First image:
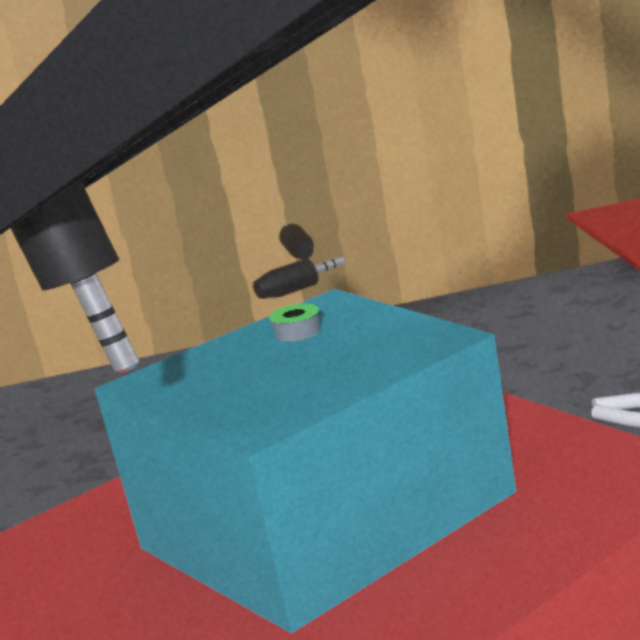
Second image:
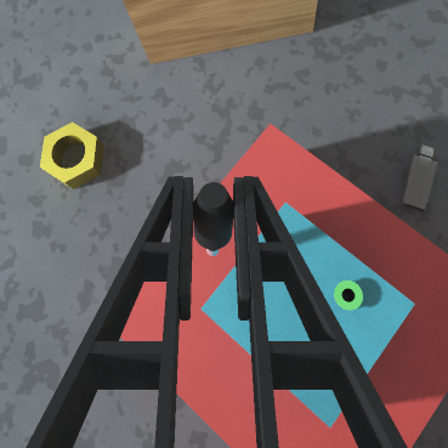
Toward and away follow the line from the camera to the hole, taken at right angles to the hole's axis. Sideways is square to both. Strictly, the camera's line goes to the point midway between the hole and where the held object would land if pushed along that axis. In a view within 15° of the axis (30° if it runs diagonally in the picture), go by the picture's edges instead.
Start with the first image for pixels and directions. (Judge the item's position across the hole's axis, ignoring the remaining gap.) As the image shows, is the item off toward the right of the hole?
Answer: No
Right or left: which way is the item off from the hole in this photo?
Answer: It's off to the left.
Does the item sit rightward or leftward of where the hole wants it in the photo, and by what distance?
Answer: Leftward, 24.7 mm
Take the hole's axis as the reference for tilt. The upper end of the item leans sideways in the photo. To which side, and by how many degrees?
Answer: Left, 11°
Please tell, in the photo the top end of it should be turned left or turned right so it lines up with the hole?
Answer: right
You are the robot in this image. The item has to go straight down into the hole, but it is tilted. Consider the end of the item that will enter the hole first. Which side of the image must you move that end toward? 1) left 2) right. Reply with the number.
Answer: 1
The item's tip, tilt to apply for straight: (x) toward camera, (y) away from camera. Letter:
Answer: y
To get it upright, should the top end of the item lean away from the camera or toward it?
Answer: toward
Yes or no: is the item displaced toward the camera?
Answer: Yes
